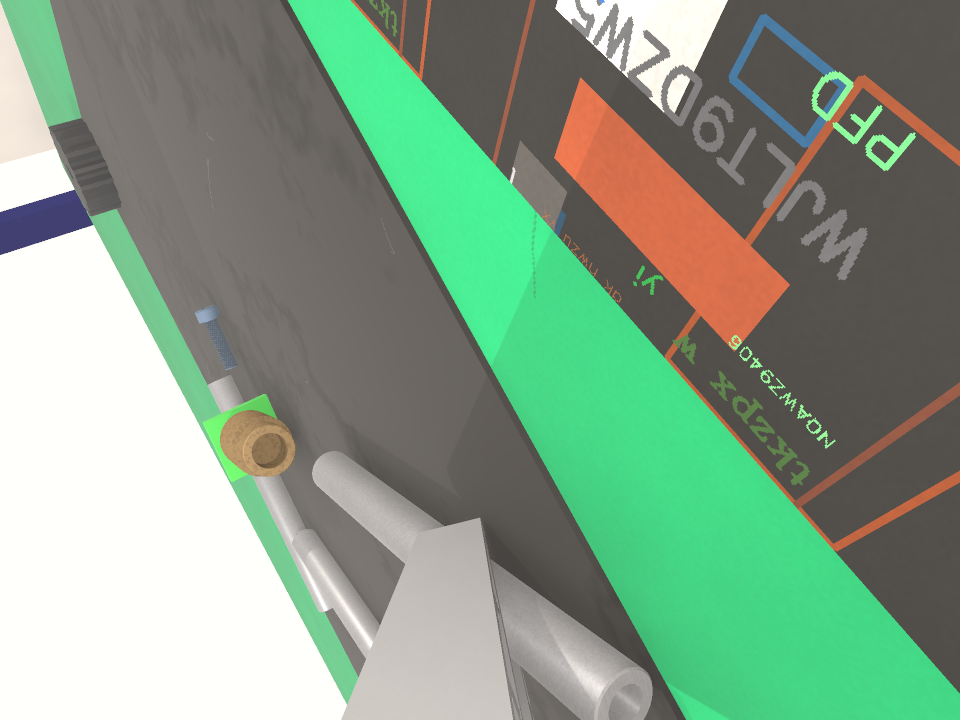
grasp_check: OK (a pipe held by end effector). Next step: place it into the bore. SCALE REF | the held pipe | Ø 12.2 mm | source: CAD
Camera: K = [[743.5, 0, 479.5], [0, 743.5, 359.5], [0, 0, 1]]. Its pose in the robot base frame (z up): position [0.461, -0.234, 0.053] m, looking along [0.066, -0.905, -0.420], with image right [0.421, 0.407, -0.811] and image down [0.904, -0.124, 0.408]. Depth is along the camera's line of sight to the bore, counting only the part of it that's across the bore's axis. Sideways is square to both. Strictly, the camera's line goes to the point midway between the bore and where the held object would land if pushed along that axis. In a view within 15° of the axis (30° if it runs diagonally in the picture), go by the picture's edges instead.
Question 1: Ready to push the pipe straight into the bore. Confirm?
No. Swing the pipe's tail end 4 deg up in the image and 7 deg towards the camera, pivoting on its leading end. Move the pipe 4.5 mm down in the image and 2.8 mm towards the camera. Then slide it straight in.
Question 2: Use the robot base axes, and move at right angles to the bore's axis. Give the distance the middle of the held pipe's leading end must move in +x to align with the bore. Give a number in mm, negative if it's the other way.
+0.1
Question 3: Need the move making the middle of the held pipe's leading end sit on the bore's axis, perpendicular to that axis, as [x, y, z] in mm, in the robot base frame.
[0.1, 0.0, 5.3]
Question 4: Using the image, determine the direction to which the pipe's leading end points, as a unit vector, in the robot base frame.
[-0.31, -0.95, 0.01]
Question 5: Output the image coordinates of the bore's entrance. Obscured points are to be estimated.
(270, 450)
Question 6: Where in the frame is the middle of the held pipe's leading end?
(331, 470)
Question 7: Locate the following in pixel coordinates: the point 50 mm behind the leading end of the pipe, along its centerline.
(404, 528)
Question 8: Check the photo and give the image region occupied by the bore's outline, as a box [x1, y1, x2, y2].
[251, 433, 287, 468]
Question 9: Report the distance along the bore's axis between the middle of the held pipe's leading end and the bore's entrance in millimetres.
Unclear when looking along the axis: about 46 to 76 mm. A side view would settle it.
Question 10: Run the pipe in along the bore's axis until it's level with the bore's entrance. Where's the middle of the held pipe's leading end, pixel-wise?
(282, 444)
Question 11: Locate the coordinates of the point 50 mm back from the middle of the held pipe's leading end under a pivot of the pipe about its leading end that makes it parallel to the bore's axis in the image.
(392, 503)
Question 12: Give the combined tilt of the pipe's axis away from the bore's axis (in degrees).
8 deg
